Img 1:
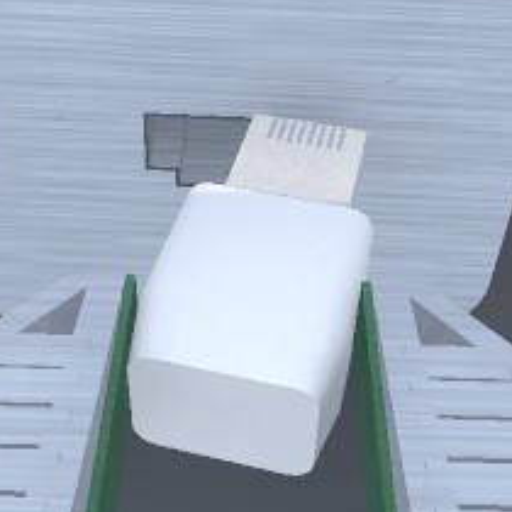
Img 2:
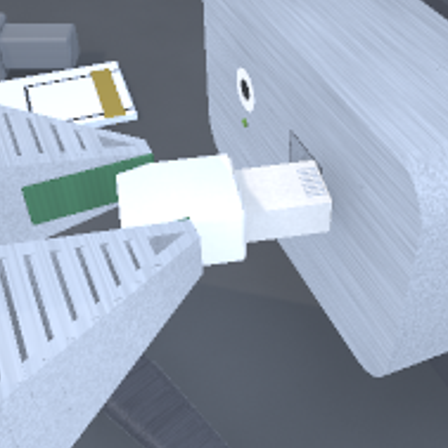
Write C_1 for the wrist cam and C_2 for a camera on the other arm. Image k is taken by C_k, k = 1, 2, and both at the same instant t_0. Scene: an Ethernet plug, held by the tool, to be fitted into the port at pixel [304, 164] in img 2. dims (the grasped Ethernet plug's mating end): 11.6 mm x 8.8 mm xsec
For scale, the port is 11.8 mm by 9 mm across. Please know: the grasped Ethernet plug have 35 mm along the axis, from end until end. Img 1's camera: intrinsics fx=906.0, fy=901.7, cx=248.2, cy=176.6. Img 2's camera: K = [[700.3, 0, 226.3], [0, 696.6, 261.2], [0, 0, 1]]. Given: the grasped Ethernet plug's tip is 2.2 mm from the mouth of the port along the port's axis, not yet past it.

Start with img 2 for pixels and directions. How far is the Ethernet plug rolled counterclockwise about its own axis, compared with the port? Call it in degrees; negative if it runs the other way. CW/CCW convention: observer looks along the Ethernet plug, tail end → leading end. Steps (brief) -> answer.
Across its leading end, its midline runs from (321,214) to (324,175)
Matched to the port, that would run from (320,213) to (324,175)
So it's rolled about 1° counterclockwise
So: 1
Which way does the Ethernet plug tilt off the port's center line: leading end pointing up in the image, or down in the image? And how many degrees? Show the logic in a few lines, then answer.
Leading end at (322,195)
30 mm back along its center line: (150,217)
If it were straight, that would be at (158,244)
The difference has a component of 28.0 px up in the image
At about 6.01 px/mm, that's 28.0 / 6.01 = 4.7 mm
Its tail end leans asin(4.7 / 30) = 9° that way, so its leading end points down in the image
So: 9° down
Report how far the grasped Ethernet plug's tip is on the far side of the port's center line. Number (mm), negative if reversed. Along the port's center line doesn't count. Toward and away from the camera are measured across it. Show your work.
Img 2: leading end at (322,195), port at (304,164)
Img 1: leading end at (308,146), port at (203,144)
Let g be the gap along the axis, d the offset away from img 2's camera, and s the offset downward in img 2
s ≈ 6.2 mm
In img 2 it looks -1.6 mm out along the axis: 0.92 g + 0.38 d - 0.01 s = -1.6
In img 1 it looks 10.9 mm across the axis (right is positive): -0.67 d + 0.74 s = 10.9
Solving: g = 2.2 mm, d = -9.4 mm
So: -9.4
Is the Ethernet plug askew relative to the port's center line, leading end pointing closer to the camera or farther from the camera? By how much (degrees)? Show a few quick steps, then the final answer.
If it were straight, the Ethernet plug would be seen about 67° from end-on
It's seen about 76° from end-on
Its tail end leans 76 - 67 = 9° farther from the camera, so its leading end points closer to the camera
So: 9° closer
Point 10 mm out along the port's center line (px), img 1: (197,206)
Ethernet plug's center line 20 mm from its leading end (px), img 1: (265,280)
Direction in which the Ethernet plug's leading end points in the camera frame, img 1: [0.24, -0.61, 0.75]
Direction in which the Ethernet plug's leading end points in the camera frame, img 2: [0.99, -0.14, 0.10]
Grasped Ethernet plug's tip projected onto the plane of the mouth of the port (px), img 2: (334,191)
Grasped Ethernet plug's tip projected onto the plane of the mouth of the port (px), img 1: (308,133)
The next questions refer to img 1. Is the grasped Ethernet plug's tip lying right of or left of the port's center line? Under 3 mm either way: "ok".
Right
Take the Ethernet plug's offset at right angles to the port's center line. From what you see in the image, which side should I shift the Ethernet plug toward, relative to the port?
The left
